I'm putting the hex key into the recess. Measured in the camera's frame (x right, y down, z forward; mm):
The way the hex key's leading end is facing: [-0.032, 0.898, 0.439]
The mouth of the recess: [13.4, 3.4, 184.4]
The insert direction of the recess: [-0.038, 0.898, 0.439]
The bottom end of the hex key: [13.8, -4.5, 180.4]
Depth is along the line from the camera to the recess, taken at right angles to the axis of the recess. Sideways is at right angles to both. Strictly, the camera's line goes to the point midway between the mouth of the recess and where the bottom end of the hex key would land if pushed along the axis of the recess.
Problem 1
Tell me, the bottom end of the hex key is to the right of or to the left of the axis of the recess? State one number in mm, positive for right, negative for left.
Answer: 0
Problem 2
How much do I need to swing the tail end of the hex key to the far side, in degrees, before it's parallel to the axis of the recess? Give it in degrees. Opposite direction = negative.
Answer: 0
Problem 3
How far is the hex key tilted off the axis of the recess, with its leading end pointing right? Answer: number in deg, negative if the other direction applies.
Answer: 0
